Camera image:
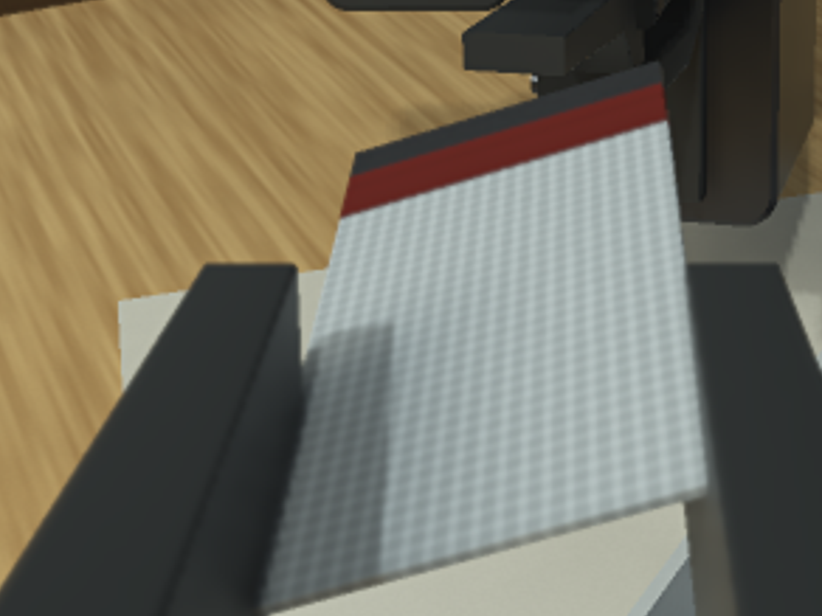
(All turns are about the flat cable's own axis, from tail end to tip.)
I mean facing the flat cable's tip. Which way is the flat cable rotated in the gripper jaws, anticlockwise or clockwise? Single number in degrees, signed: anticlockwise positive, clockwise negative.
-19
